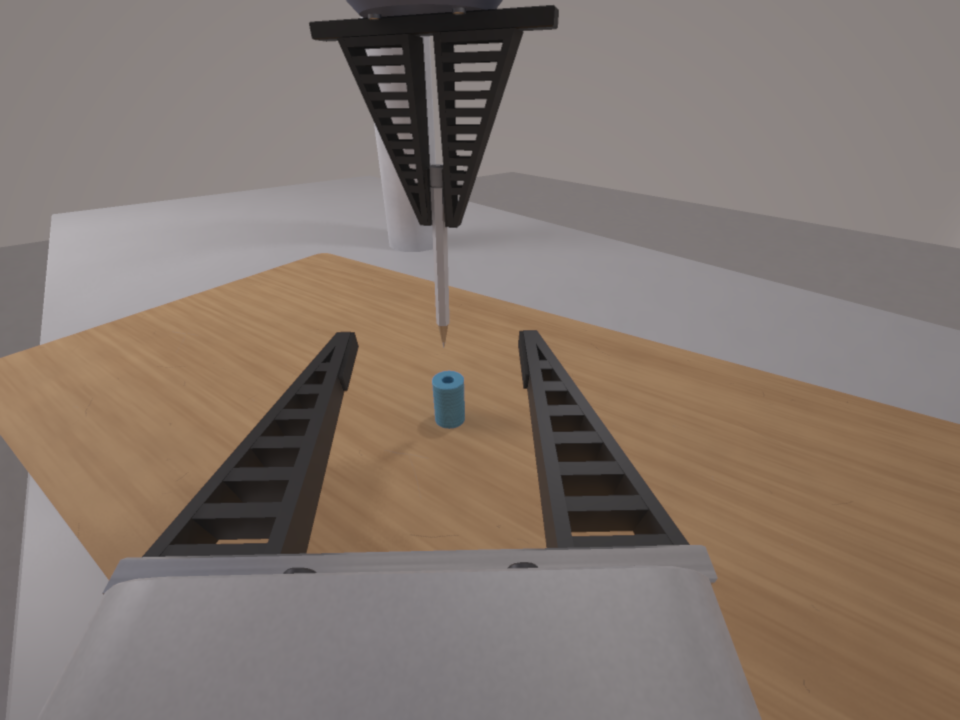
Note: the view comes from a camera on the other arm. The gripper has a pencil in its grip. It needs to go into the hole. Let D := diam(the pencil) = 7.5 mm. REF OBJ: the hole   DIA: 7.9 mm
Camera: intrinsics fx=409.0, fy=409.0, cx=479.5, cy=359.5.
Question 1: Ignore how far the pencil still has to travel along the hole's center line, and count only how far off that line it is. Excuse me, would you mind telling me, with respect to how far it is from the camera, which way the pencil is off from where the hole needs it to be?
Too near the camera
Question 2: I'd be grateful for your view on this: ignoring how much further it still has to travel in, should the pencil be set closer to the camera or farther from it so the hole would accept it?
farther
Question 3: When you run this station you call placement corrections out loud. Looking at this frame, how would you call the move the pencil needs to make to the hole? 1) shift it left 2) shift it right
2
